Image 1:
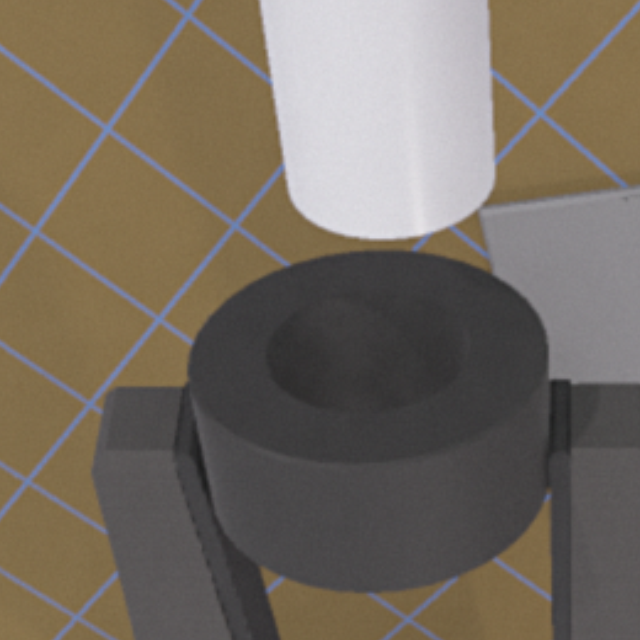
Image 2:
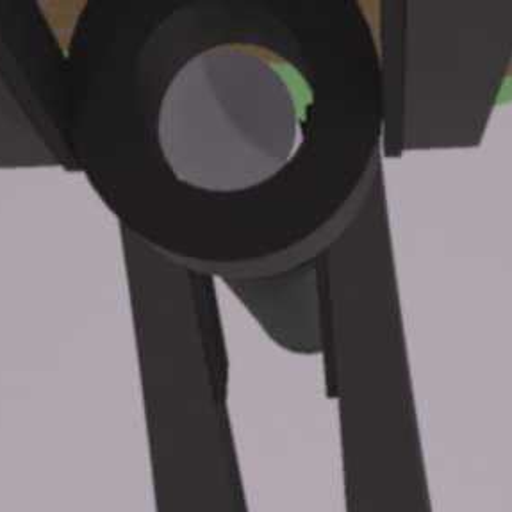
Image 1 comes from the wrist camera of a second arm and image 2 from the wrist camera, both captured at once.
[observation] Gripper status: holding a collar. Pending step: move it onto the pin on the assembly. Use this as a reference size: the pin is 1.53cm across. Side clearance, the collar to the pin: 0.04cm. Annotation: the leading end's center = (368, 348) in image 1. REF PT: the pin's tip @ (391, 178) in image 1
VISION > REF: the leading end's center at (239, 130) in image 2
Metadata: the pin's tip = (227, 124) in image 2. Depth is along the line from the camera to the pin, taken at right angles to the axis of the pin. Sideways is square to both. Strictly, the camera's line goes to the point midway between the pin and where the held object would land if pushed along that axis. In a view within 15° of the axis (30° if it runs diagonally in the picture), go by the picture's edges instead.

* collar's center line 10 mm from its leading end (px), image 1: (378, 447)
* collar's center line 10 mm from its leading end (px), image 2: (226, 104)
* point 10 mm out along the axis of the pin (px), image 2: (214, 95)
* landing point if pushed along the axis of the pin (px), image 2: (252, 163)
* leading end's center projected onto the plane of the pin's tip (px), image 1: (351, 210)
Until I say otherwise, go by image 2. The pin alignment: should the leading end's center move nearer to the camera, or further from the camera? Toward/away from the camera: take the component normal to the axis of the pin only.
further
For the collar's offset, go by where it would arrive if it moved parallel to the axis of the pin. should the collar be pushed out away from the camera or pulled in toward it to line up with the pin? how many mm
pushed out away from the camera, 4.8 mm
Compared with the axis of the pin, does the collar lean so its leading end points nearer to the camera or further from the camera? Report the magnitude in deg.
2° further
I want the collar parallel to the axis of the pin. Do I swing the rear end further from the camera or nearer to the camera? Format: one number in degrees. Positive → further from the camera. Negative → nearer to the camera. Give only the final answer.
2
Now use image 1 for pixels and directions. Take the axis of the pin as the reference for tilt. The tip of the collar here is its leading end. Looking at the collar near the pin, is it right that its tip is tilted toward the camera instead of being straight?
No
